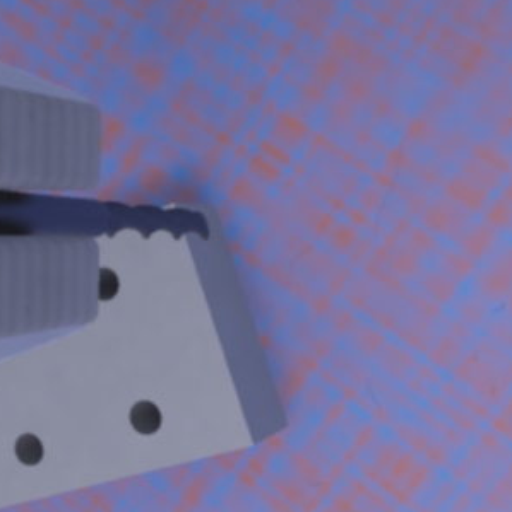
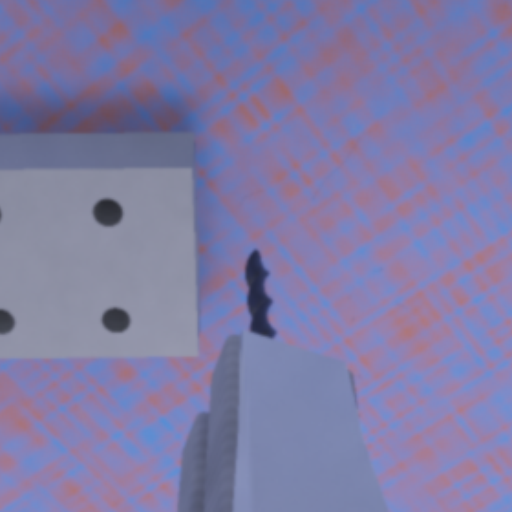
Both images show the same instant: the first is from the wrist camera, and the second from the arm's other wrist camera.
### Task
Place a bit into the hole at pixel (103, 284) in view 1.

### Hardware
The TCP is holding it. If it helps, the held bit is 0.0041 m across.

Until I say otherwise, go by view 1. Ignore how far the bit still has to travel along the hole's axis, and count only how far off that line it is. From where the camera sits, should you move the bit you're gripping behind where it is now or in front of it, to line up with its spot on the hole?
Behind
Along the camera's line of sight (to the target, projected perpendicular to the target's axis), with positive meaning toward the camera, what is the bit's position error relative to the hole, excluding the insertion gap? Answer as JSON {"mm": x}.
{"mm": 25}
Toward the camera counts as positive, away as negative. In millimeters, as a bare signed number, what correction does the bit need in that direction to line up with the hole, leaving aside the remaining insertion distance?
-25
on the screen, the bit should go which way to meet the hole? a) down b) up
a
